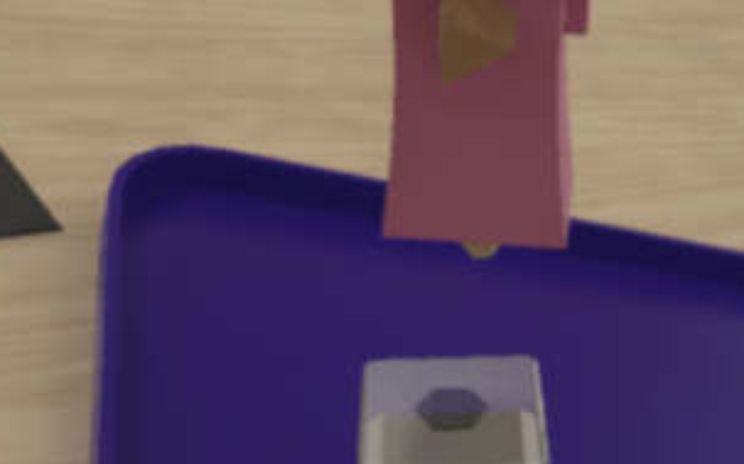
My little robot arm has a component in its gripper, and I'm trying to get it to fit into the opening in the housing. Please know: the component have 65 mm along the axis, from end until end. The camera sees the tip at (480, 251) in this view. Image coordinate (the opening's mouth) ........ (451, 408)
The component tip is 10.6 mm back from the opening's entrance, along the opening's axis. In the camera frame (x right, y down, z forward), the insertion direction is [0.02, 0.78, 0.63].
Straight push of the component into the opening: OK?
Not yet. Turn the component 9° anticlockwise, as seen from its rear end. Shift the component 3.4 mm to the left and 13.5 mm nearer to the camera. Then push it straight in.
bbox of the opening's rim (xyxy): [416, 387, 487, 430]
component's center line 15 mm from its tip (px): (482, 122)
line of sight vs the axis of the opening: 50°
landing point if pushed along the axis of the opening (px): (481, 330)
